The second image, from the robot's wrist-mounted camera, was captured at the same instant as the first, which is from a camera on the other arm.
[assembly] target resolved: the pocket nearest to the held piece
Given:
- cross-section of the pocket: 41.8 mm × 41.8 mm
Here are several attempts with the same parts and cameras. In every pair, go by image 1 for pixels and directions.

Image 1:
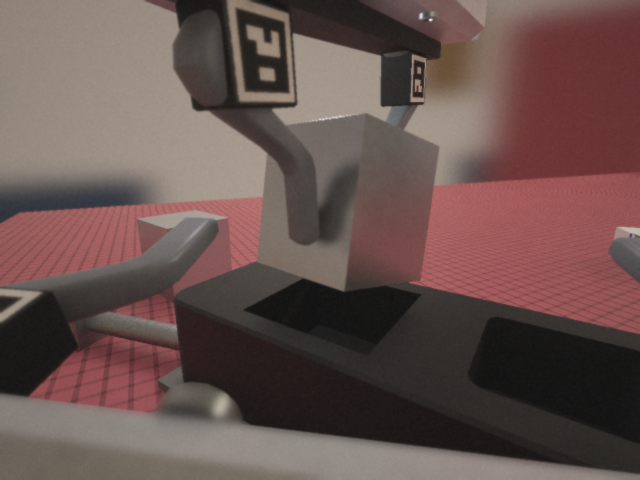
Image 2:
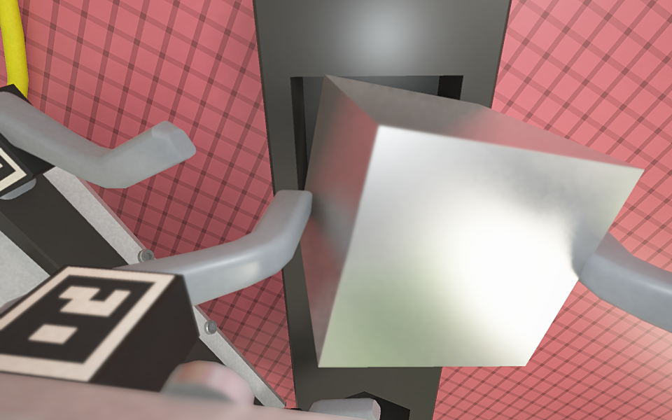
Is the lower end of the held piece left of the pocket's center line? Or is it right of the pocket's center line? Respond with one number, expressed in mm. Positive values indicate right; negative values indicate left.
0.5
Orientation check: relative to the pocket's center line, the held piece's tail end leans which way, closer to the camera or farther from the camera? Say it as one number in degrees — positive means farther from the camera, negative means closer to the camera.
10
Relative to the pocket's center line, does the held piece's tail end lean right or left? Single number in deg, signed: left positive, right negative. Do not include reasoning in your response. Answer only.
-6
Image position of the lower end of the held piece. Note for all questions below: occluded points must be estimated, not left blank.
(338, 271)
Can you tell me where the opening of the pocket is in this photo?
(336, 301)
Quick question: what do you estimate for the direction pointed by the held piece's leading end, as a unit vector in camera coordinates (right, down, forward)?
[-0.11, 0.99, 0.09]

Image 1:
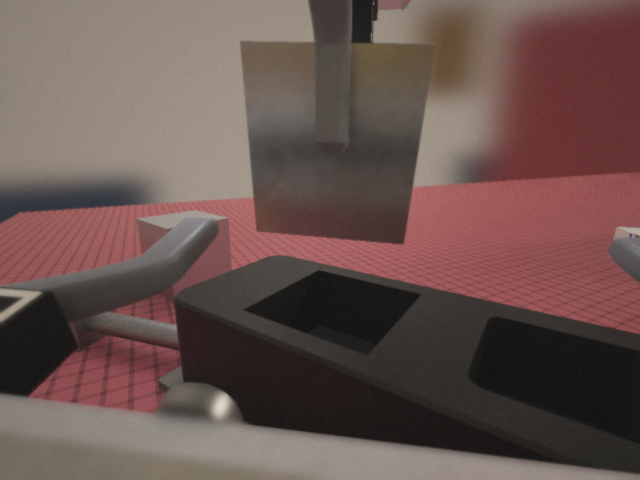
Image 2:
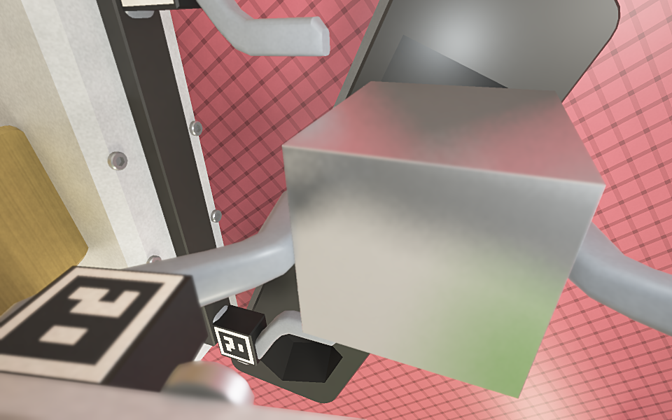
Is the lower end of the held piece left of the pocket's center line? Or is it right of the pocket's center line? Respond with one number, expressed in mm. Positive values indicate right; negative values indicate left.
-0.5
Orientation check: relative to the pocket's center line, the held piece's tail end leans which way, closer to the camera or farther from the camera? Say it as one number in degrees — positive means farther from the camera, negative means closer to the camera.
-14
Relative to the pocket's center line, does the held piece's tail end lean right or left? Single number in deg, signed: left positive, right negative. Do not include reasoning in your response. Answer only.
-1
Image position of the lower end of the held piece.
(336, 208)
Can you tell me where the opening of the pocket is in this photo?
(336, 301)
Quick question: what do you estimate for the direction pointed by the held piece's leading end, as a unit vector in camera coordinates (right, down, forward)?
[-0.01, 0.87, 0.49]

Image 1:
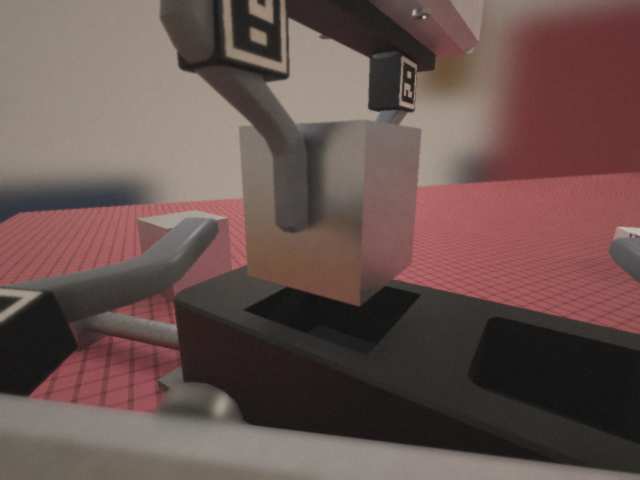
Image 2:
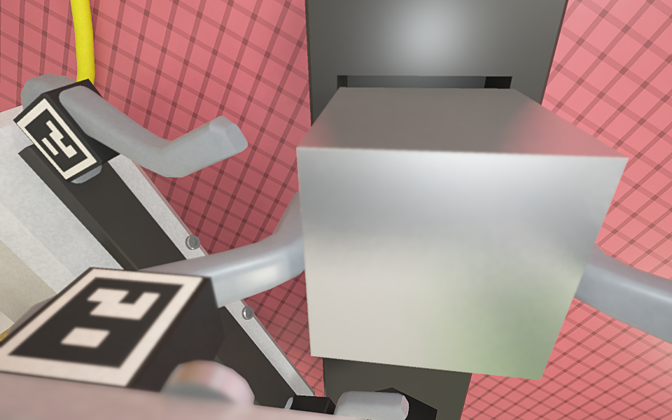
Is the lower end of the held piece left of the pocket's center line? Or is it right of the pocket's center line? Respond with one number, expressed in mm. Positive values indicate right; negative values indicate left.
-1.1
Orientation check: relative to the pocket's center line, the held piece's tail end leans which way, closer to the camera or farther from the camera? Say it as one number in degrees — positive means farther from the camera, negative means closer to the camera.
0
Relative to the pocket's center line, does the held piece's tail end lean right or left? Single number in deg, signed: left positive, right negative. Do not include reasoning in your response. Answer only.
0
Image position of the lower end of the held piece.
(333, 269)
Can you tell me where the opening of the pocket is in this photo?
(336, 301)
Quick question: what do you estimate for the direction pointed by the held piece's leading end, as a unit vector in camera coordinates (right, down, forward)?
[0.00, 0.97, 0.26]
